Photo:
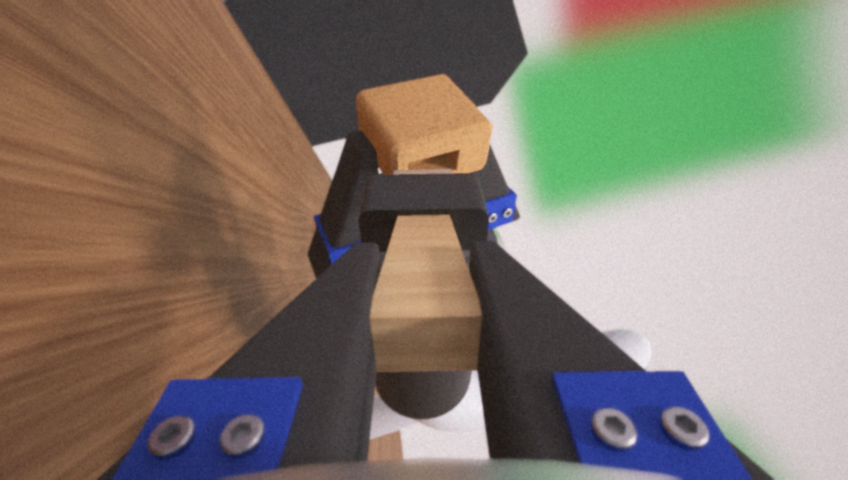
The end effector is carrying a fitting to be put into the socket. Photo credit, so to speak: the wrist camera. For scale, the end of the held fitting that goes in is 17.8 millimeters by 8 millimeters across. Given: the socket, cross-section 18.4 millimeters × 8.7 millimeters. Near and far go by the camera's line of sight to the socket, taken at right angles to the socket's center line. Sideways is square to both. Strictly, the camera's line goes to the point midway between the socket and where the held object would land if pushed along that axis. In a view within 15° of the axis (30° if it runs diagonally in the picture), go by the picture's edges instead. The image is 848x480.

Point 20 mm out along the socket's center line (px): (462, 207)
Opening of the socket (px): (433, 167)
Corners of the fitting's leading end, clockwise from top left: (395, 170), (450, 169), (449, 190), (397, 191)
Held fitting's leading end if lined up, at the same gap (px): (441, 178)
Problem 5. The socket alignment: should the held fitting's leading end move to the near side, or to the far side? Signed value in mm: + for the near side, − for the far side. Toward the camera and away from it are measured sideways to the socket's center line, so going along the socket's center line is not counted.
-4.2
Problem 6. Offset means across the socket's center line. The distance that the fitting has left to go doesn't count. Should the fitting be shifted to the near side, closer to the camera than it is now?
No
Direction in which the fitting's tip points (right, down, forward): [-0.01, -0.58, 0.81]
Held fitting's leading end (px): (423, 180)
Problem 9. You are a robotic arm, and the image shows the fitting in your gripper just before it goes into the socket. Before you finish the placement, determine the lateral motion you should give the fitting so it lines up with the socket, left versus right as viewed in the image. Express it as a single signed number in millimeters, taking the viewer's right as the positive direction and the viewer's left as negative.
+5.1 mm
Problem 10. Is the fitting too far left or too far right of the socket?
left
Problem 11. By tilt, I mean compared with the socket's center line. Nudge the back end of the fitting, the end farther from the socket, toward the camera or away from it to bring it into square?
Away from it
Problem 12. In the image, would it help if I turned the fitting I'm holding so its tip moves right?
No
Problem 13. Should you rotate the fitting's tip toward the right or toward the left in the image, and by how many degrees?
Toward the left, 14°
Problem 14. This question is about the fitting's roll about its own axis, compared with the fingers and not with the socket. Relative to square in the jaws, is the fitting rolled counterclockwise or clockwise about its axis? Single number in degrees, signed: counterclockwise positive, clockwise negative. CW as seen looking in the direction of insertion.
0
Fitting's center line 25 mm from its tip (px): (423, 224)
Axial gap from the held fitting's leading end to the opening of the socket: 5.9 mm
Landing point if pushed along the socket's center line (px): (415, 169)
